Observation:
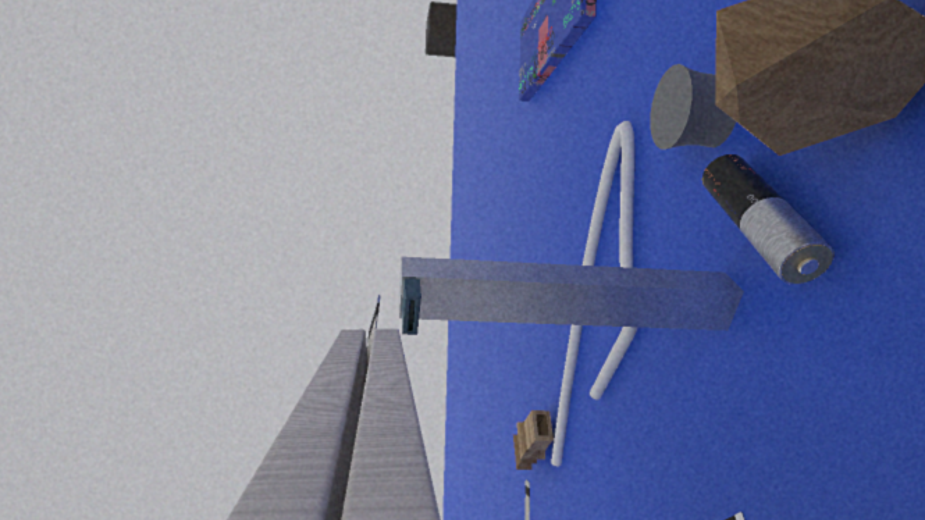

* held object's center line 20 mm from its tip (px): (370, 350)
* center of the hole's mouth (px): (411, 316)
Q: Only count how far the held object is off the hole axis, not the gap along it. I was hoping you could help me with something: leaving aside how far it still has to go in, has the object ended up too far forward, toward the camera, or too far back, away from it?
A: forward
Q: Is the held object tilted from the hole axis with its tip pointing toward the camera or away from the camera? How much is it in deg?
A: 0 degrees
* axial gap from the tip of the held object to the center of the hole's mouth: 0 mm
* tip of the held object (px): (375, 309)
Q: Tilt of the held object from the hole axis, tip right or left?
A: right
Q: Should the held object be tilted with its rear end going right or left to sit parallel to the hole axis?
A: right
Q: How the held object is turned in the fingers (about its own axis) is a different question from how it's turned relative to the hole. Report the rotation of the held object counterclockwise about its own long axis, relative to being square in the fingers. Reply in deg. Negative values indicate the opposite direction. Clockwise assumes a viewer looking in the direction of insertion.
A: -17
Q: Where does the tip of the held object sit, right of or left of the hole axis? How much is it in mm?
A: left, 11 mm
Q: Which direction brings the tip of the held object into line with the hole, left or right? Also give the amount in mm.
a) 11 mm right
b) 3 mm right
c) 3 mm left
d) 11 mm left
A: a
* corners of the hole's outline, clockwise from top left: (410, 300), (415, 300), (412, 331), (407, 331)
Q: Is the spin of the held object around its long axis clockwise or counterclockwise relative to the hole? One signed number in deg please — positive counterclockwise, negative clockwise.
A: -11
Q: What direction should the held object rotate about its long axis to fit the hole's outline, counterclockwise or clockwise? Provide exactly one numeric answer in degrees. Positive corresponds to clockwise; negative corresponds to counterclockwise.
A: -11
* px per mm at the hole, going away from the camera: 2.8
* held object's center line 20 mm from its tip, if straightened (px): (373, 350)
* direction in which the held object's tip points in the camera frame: [-0.03, -0.49, 0.87]
